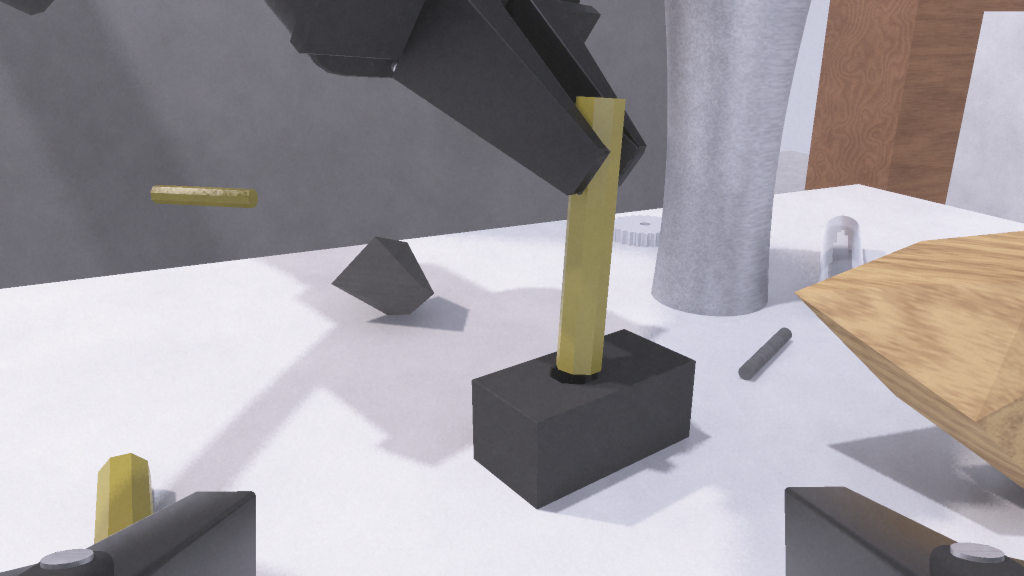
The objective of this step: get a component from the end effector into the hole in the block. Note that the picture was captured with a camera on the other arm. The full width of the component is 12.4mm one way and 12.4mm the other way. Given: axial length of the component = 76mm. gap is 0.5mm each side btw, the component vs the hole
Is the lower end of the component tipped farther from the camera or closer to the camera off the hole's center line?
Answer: Closer

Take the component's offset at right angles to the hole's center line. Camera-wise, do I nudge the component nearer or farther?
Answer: farther

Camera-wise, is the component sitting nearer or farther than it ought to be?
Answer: nearer

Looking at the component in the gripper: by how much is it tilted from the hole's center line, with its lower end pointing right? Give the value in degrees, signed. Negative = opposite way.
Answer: -3

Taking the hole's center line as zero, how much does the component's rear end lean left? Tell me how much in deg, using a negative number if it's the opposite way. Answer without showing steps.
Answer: -3

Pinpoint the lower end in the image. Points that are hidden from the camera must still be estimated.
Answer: (578, 366)

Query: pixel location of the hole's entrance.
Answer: (573, 372)

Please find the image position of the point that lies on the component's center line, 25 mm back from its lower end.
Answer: (585, 283)

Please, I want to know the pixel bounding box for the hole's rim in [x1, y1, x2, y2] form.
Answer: [550, 362, 596, 383]

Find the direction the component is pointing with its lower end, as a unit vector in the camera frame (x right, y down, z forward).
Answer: [-0.06, 0.97, 0.24]

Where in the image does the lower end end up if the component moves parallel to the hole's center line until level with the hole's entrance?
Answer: (578, 375)
